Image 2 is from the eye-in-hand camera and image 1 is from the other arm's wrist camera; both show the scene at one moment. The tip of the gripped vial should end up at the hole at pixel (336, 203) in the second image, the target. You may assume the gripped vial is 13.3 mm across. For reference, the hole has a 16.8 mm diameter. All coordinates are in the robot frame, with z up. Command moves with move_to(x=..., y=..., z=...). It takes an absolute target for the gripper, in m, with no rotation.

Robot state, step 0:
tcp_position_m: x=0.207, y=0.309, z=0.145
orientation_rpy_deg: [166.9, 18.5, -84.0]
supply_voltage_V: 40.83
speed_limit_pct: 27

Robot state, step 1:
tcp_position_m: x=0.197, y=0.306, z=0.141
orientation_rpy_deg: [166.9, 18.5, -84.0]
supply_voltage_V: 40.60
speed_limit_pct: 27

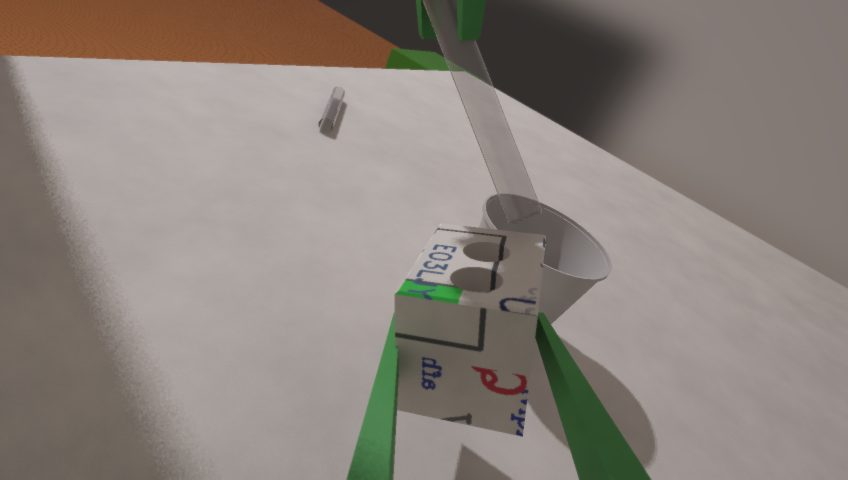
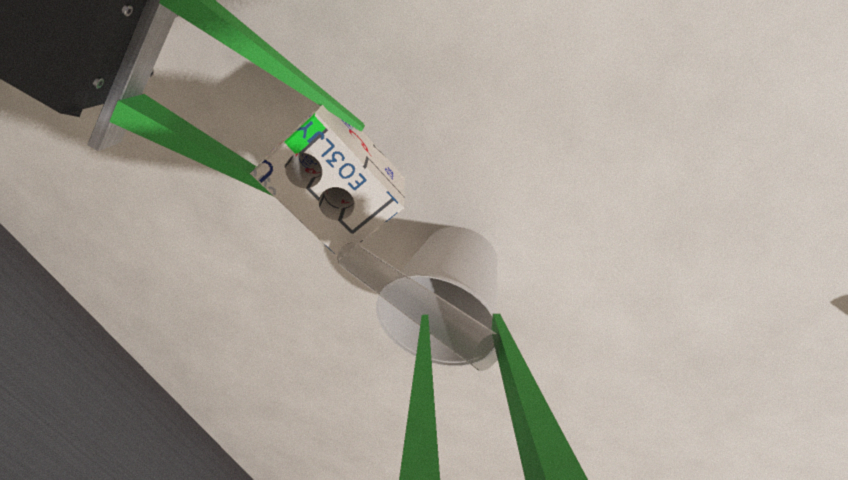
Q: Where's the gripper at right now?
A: x=0.197, y=0.306, z=0.141
